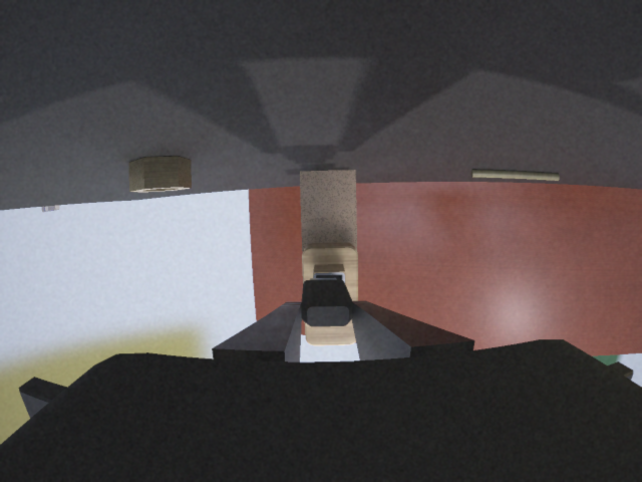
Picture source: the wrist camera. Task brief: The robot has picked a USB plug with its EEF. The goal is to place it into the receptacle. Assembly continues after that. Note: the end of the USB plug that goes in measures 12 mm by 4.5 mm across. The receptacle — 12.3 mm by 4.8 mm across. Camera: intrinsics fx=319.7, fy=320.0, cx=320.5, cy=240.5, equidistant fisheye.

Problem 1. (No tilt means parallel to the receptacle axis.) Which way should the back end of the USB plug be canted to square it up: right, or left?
It should be canted left.
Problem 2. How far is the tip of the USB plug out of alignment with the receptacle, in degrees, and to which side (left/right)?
3 degrees, left
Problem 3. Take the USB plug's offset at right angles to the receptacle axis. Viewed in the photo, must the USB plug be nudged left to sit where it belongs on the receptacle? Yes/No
No
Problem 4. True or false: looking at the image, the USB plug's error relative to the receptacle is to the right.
False
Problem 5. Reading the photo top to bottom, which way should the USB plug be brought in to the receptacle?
Toward the top
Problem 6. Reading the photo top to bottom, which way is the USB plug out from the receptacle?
Toward the bottom
